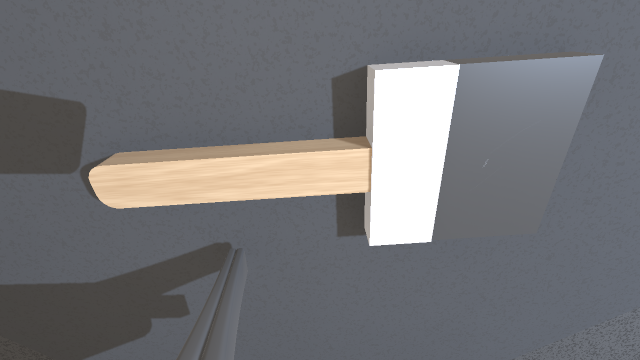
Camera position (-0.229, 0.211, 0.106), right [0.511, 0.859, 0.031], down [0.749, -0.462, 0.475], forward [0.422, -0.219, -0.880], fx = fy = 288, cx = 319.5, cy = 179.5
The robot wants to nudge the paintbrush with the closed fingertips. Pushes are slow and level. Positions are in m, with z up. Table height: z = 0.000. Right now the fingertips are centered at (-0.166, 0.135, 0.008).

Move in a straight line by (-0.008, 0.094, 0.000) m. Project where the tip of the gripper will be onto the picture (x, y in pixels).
(429, 141)

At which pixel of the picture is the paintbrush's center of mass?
(388, 162)

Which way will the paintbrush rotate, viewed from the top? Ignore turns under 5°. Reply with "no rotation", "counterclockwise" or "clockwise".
no rotation
